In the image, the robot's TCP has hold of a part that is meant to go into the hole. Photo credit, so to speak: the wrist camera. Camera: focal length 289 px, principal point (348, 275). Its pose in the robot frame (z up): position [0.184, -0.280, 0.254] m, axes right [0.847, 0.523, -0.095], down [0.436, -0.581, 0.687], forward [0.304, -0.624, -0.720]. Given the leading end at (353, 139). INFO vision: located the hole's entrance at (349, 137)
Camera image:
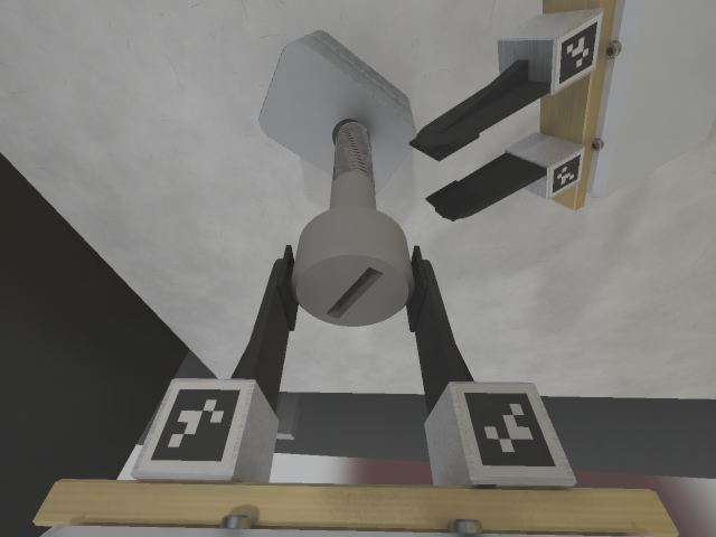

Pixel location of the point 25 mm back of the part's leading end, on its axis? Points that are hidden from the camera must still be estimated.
(353, 158)
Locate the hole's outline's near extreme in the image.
(353, 119)
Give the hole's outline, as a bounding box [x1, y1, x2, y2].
[332, 118, 366, 155]
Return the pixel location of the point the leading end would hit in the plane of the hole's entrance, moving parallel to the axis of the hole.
(353, 137)
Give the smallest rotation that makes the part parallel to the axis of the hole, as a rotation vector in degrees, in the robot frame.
[0, -6, 0]
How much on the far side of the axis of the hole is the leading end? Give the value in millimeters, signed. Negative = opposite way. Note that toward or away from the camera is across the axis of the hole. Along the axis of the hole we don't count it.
-0.8
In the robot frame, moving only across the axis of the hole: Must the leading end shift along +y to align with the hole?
no
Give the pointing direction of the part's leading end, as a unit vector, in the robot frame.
[-0.10, 0.01, -1.00]
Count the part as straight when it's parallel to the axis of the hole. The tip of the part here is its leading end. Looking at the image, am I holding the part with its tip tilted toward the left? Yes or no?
Yes
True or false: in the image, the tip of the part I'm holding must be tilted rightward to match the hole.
True
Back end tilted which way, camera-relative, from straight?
Away from the camera.
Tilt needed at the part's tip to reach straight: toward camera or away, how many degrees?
Away, 2°
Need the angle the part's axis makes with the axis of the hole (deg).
6
